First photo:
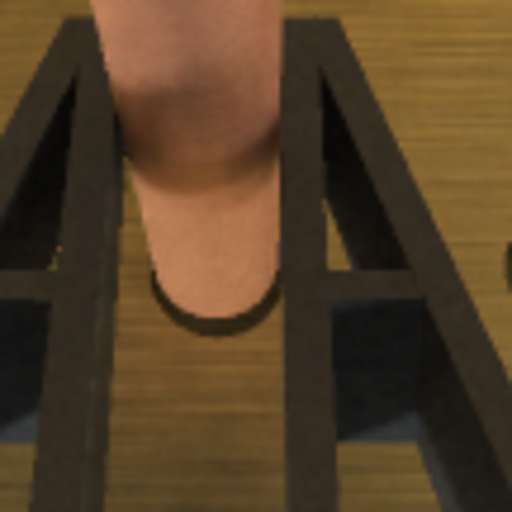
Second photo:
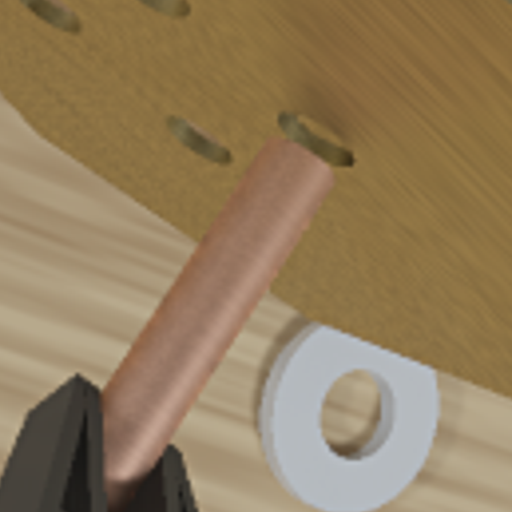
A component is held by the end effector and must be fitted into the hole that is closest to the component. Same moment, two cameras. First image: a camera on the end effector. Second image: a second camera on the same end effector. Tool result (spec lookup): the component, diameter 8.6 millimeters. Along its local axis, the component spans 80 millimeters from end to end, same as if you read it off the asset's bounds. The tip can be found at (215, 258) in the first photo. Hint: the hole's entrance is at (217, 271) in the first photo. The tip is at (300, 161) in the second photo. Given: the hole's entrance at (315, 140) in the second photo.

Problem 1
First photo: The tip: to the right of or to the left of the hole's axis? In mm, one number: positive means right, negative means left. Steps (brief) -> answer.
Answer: Tip at (215, 258), hole at (217, 271)
Gap along the axis ≈ 2.8 mm
Pushed straight in, it lands at (216, 265)
Its miss has a component of 1.2 px left
Scale that way ≈ 14.1 px/mm
Offset = 1.2 / 14.1 = 0.1 mm
So: -0.1
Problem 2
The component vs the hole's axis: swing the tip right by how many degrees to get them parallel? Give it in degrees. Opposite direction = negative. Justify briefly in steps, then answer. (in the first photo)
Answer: Tip at (215, 258)
50 mm back along its center line: (194, 64)
If it were straight, that would be at (194, 63)
The difference has a component of 0.0 px right
At about 20.08 px/mm, that's 0.0 / 20.08 = 0.0 mm
Its back end leans asin(0.0 / 50) = 0° that way
So: 0
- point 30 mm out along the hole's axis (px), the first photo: (207, 175)
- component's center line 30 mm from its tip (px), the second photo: (149, 395)
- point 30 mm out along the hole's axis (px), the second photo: (165, 372)
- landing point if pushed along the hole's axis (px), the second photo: (314, 140)
